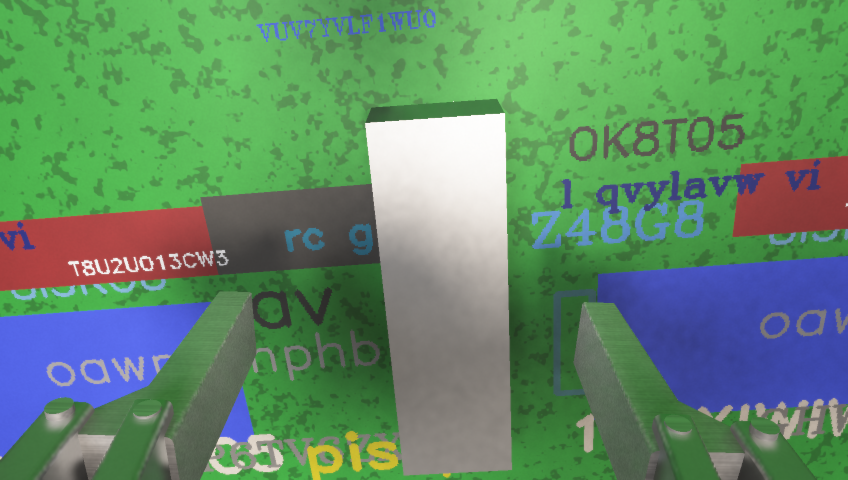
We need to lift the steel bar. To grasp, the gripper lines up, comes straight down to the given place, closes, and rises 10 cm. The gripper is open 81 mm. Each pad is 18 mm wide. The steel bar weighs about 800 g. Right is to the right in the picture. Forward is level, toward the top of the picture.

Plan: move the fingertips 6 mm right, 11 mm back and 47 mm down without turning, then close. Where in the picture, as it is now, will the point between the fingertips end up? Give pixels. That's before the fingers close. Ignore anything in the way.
(438, 283)

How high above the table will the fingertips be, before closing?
10 mm

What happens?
It's held firmly, and lifts cleanly.

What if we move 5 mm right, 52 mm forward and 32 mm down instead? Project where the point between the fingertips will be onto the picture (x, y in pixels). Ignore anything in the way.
(436, 94)

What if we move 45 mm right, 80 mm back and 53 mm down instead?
(537, 437)

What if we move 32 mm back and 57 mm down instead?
(419, 323)
